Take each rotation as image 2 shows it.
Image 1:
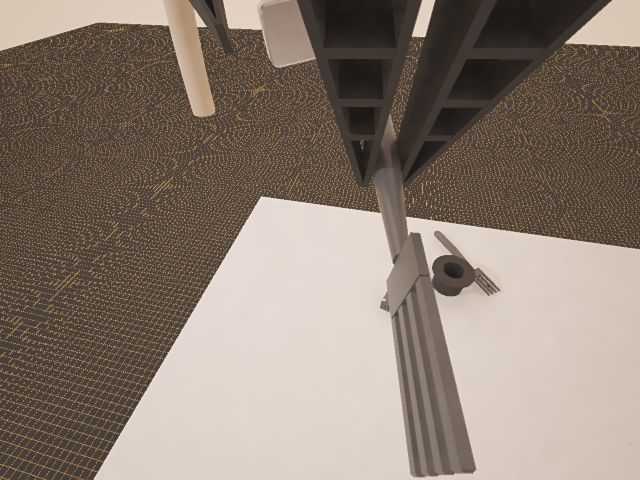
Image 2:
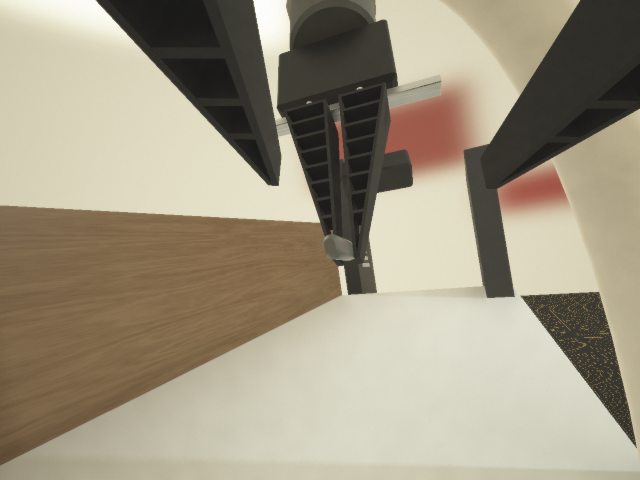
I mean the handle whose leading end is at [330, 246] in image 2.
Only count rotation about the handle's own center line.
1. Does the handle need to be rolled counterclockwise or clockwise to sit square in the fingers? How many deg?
6° clockwise
